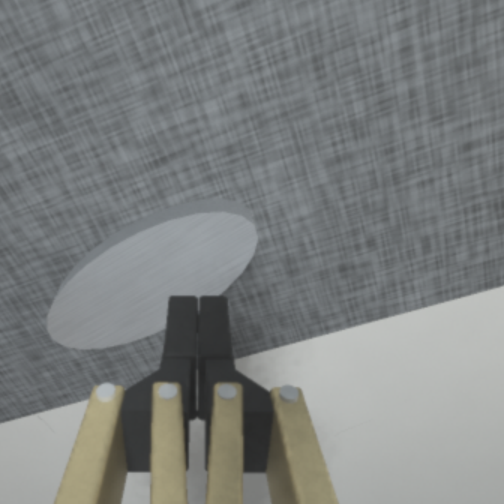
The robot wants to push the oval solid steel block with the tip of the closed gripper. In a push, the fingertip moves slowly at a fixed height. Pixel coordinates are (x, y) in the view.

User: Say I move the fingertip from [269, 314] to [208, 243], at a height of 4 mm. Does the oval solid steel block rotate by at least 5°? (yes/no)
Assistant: yes
